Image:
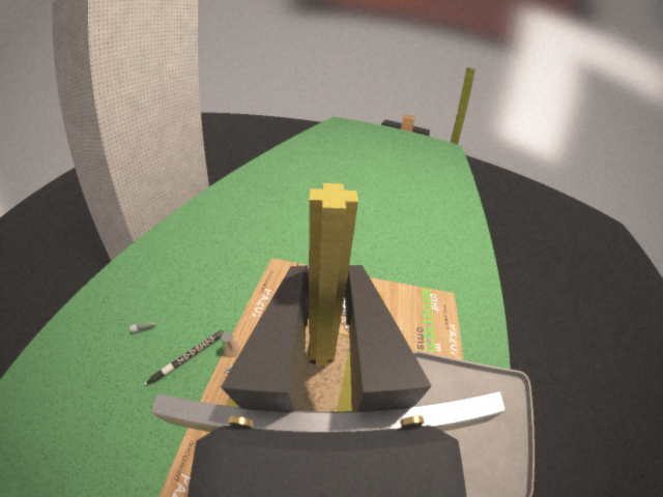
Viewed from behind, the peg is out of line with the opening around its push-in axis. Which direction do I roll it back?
Clockwise
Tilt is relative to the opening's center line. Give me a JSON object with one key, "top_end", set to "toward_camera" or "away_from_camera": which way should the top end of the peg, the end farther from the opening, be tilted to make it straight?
{"top_end": "away_from_camera"}
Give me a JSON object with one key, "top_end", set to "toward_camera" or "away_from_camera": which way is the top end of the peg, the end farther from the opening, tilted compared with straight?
{"top_end": "toward_camera"}
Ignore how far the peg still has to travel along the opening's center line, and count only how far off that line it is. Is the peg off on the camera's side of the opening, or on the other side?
the camera's side
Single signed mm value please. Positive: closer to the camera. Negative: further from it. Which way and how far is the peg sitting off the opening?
2.1
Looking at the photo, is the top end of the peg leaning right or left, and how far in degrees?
Left, 2°
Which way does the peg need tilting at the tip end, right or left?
Left
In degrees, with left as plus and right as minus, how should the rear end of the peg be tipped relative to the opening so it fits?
-2°
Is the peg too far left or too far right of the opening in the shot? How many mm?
Right, 0.7 mm
